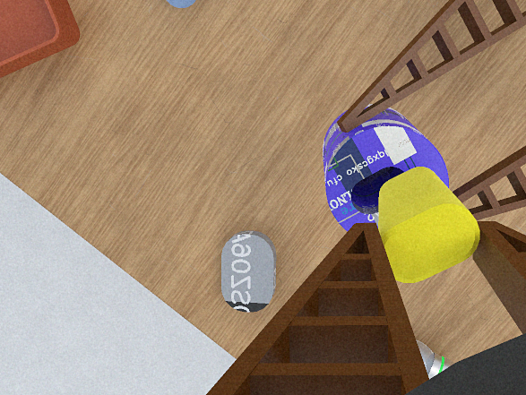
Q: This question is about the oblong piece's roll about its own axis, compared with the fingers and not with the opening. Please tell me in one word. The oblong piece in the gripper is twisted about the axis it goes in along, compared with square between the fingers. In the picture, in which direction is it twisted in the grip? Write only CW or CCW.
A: CCW

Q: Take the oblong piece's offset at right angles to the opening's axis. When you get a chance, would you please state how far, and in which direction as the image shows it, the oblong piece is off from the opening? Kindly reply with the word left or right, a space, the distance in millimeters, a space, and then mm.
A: right 9 mm

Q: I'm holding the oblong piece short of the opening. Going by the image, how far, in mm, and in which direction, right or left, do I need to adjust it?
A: 9 mm, left

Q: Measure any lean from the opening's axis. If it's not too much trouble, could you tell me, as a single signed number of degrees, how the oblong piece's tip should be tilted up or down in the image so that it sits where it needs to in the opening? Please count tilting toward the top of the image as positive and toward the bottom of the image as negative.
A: +7°

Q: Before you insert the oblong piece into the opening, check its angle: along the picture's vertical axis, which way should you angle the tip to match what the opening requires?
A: Up

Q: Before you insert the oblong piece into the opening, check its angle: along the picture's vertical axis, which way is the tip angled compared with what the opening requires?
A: Down

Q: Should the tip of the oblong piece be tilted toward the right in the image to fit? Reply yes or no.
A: no

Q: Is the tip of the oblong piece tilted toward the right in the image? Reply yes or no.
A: yes

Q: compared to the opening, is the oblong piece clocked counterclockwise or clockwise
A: clockwise

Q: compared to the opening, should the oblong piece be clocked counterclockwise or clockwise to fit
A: counterclockwise

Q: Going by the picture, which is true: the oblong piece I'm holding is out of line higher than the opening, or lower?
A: higher

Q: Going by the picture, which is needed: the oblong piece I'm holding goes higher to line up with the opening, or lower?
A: lower

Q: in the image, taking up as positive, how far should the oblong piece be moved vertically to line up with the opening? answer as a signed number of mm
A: -4 mm
